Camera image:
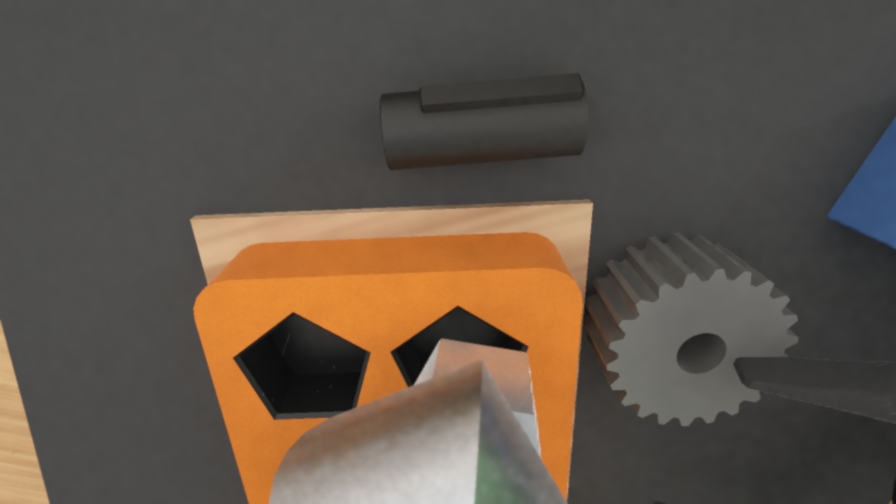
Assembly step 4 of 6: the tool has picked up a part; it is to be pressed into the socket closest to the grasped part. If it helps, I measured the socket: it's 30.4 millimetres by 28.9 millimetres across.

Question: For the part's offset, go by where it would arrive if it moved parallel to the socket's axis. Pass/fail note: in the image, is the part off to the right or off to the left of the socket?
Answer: Off to the right

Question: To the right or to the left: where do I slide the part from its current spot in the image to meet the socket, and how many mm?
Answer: To the left, 3 mm

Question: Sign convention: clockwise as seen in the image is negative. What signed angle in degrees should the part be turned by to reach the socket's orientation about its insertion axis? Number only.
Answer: -26

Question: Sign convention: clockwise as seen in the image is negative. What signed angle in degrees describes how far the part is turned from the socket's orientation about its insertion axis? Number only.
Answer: 26

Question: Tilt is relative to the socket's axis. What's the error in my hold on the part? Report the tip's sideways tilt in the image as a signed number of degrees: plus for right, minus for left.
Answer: 6°

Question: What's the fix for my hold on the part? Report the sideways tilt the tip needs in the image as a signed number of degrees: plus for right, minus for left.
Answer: -6°

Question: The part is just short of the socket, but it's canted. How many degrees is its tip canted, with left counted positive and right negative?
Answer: -6°
